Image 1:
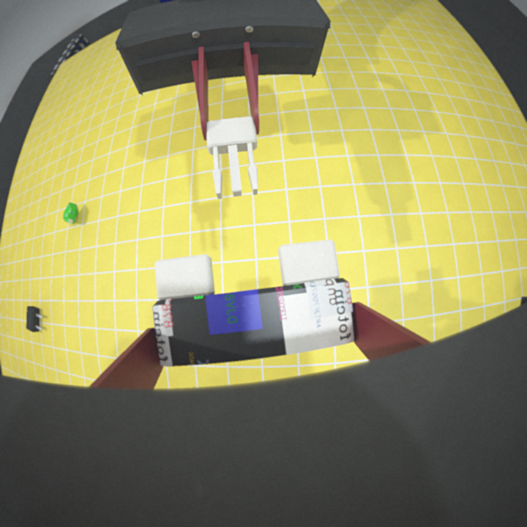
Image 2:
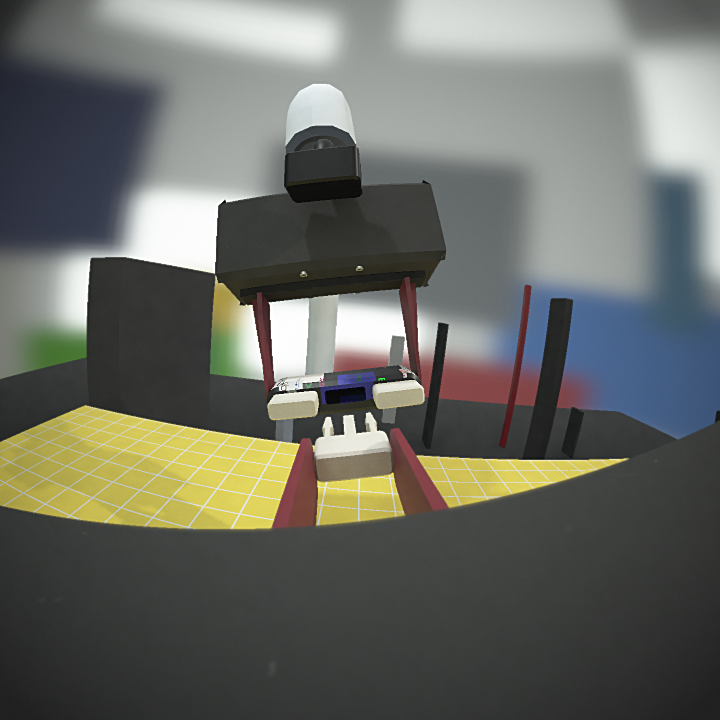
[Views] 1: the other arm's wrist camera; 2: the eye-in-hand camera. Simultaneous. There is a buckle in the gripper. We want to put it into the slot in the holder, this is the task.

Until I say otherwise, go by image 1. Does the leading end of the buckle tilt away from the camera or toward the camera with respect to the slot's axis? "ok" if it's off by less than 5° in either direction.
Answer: ok
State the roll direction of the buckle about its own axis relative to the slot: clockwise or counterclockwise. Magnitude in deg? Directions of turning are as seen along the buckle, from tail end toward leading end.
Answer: 0°
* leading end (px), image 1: (237, 193)
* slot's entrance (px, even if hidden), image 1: (249, 290)
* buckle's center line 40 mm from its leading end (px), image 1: (230, 129)
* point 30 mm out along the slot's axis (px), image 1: (241, 225)
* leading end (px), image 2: (349, 422)
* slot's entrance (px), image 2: (345, 395)
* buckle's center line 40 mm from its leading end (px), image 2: (353, 460)
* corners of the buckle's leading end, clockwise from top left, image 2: (325, 417), (370, 412), (372, 427), (327, 432)
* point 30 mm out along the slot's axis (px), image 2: (347, 411)
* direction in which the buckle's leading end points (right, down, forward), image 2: [-0.07, -0.15, 0.99]
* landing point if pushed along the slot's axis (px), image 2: (345, 396)
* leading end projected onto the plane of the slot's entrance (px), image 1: (248, 290)
